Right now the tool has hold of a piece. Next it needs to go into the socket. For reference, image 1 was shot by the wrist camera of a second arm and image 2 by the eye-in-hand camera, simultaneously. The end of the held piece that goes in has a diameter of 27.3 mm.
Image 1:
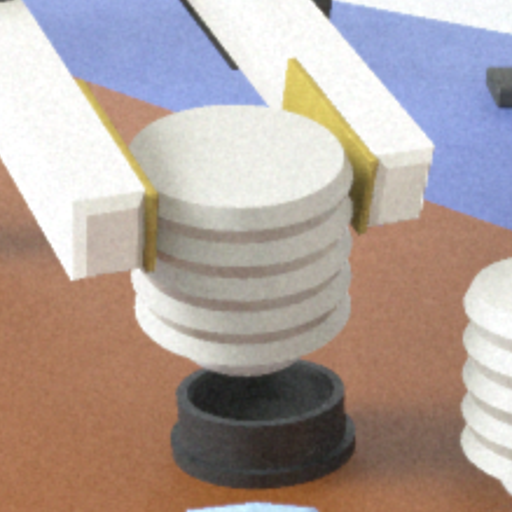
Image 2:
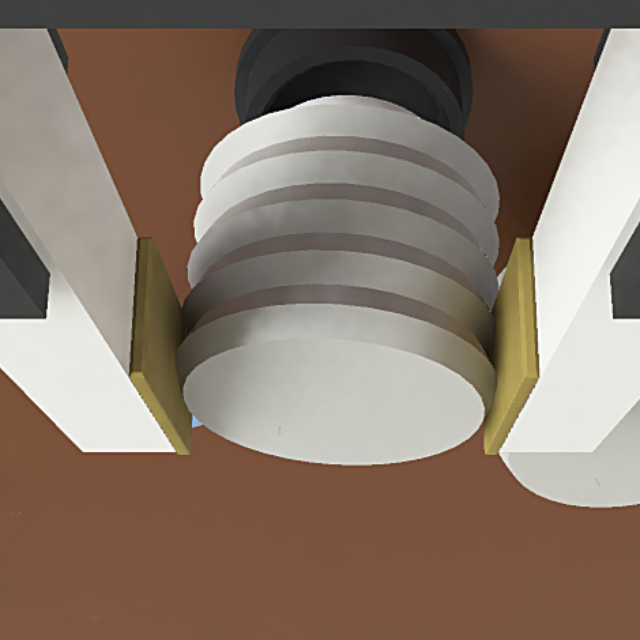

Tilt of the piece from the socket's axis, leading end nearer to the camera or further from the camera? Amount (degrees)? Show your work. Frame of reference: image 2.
Leading end at (353,154)
30 mm back along its center line: (339,333)
If it were straight, that would be at (355,307)
The difference has a component of 30.1 px further from the camera
At about 4.91 px/mm, that's 30.1 / 4.91 = 6.1 mm
Its tail end leans asin(6.1 / 30) = 12° that way, so its leading end points nearer to the camera
Answer: 12° nearer
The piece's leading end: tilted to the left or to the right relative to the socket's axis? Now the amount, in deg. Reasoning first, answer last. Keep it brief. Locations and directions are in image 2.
Leading end at (353,154)
30 mm back along its center line: (339,333)
If it were straight, that would be at (355,307)
The difference has a component of 16.4 px to the left
At about 7.5 px/mm, that's 16.4 / 7.5 = 2.2 mm
Its tail end leans asin(2.2 / 30) = 4° that way, so its leading end points to the right
Answer: 4° right
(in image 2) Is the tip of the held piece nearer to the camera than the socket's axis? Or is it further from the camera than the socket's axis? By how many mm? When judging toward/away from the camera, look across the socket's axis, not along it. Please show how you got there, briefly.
Image 2: leading end at (353,154), socket at (354,140)
Image 1: leading end at (246,338), socket at (260,389)
Let g be the gap along the axis, d the offset away from image 2's camera, and s the offset to the right in image 2
s ≈ -0.2 mm
In image 2 it looks 2.0 mm out along the axis: 0.64 g + 0.77 d = 2.0
In image 1 it looks 10.6 mm out along the axis: 0.91 g - 0.38 d + 0.17 s = 10.6
Solving: g = 9.5 mm, d = -5.3 mm
Answer: 5.3 mm nearer
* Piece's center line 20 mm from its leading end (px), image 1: (241,253)
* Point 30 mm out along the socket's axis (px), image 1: (252,248)
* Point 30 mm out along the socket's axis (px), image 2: (356,281)
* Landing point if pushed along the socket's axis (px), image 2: (352,112)
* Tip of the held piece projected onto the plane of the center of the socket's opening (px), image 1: (248,380)
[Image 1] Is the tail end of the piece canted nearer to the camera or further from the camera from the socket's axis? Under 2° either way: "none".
Nearer
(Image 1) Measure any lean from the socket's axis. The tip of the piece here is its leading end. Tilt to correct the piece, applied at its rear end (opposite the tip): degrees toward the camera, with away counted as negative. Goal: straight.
-12°
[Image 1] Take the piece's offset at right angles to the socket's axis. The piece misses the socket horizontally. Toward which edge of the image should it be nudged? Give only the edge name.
right
